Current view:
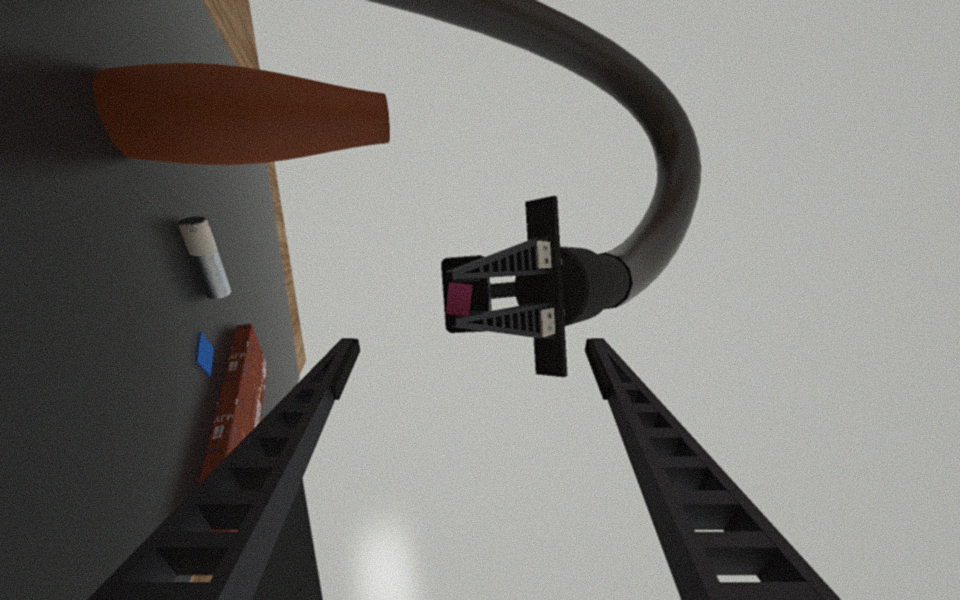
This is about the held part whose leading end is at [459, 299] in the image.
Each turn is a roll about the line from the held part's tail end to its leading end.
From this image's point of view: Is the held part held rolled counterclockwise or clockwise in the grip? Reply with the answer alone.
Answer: Clockwise
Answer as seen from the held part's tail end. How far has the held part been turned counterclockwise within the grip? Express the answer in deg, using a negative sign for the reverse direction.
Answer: 10.8
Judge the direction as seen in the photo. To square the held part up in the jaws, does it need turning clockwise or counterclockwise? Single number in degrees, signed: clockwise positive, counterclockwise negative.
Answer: -10.8
